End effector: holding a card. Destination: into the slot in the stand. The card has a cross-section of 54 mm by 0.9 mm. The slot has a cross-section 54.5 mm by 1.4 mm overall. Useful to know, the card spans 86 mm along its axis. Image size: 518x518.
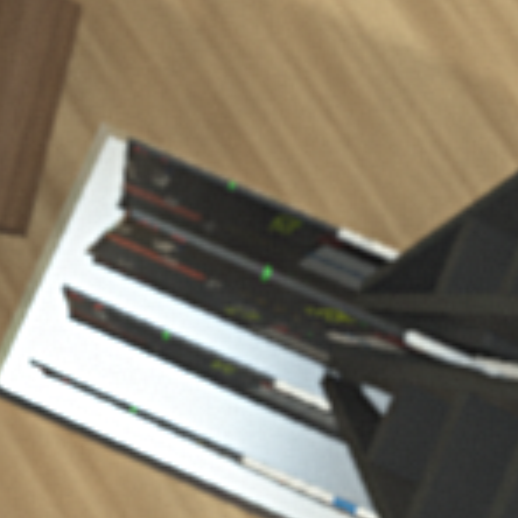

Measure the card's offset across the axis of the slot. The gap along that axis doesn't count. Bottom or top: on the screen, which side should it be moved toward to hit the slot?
bottom

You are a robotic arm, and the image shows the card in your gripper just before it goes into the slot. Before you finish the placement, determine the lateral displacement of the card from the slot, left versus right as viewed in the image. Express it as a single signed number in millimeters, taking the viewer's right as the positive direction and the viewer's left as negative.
-1.6 mm

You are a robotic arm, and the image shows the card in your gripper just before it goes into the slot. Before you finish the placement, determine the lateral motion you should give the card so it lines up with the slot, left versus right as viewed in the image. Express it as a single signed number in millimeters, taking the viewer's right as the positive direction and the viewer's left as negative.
+1.6 mm

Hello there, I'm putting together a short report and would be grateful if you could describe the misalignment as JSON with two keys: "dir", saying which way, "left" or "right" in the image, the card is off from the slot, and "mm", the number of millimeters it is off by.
{"dir": "left", "mm": 1.6}

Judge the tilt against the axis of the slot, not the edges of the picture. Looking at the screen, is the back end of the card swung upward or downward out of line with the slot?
downward

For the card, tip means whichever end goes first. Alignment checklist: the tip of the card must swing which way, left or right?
right

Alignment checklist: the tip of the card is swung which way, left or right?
left

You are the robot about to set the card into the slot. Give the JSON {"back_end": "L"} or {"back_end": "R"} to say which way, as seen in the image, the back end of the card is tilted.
{"back_end": "R"}
